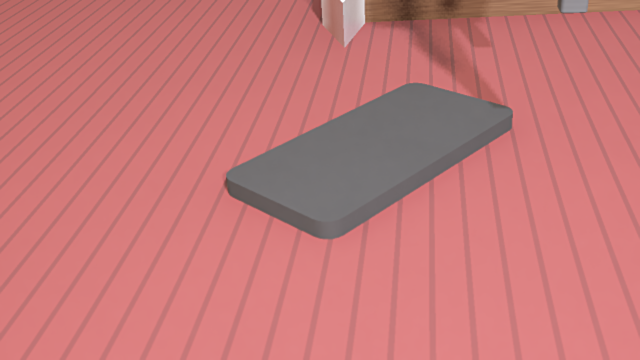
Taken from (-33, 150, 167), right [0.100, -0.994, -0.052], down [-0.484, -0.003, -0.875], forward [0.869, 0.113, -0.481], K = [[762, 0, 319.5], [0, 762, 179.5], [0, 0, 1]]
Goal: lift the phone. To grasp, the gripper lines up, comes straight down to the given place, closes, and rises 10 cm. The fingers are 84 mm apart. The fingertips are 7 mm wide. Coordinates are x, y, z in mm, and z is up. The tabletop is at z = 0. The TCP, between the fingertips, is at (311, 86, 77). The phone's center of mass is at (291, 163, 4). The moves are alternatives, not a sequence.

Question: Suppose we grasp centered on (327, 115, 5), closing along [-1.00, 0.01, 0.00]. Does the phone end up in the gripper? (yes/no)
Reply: no

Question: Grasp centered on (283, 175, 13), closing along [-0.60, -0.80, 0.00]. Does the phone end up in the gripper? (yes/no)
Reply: no

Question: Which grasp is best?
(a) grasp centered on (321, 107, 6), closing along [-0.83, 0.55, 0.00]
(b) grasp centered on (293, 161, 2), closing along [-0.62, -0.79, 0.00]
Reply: (b)

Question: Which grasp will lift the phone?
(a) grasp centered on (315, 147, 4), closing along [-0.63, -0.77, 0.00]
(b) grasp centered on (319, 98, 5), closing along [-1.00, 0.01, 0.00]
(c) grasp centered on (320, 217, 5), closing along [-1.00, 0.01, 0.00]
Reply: (a)

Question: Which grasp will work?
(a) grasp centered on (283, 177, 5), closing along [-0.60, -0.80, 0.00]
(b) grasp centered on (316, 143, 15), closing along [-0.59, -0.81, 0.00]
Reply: (a)

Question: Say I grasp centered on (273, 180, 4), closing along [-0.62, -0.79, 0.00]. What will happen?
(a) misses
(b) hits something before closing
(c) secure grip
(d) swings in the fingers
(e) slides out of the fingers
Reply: c
